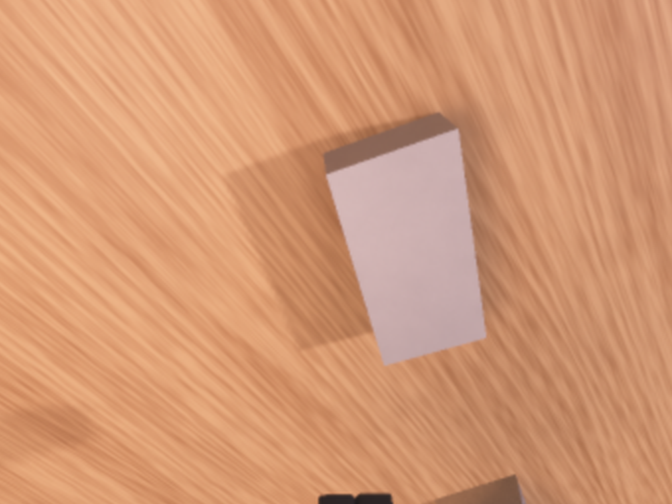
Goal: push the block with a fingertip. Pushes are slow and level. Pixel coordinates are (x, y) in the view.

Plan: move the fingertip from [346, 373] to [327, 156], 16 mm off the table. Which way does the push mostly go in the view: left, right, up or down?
up

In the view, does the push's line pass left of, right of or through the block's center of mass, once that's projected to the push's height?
Left of it

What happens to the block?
It slides, and turns clockwise by about 10° (seen from above).
